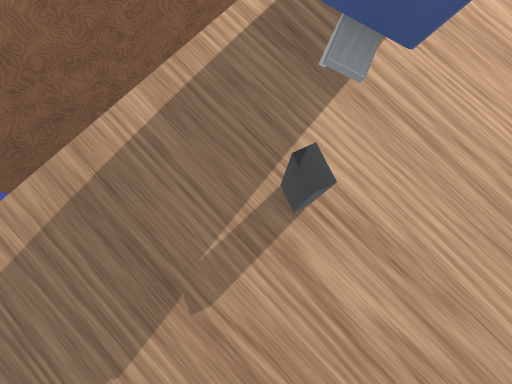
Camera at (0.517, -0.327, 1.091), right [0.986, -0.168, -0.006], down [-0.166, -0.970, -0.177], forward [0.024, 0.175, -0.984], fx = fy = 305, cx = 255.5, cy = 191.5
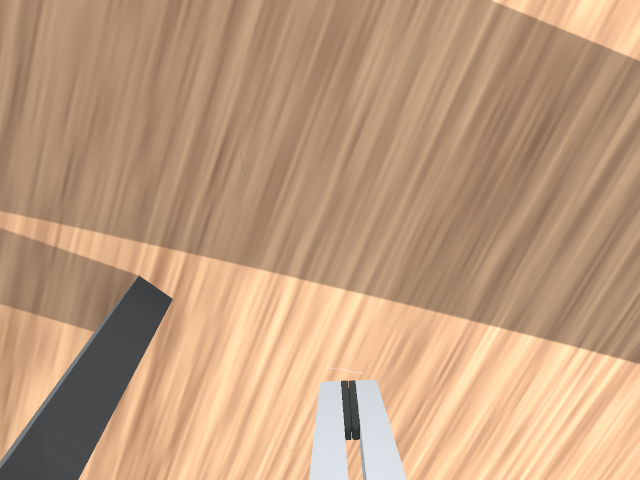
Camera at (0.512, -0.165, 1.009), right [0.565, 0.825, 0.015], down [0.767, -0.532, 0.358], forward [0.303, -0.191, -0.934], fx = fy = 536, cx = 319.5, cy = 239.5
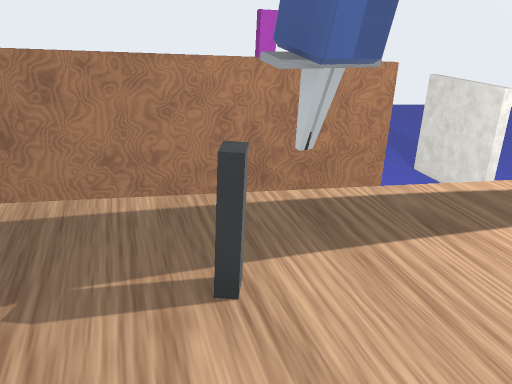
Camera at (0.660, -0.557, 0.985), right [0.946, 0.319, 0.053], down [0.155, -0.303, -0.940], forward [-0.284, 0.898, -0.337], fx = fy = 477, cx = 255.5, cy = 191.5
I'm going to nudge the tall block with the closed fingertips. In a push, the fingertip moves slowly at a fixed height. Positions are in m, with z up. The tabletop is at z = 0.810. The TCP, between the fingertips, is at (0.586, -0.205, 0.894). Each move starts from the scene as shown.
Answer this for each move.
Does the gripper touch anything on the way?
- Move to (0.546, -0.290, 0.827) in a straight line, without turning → Yes
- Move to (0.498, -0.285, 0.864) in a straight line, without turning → No
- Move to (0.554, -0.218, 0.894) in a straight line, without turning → No
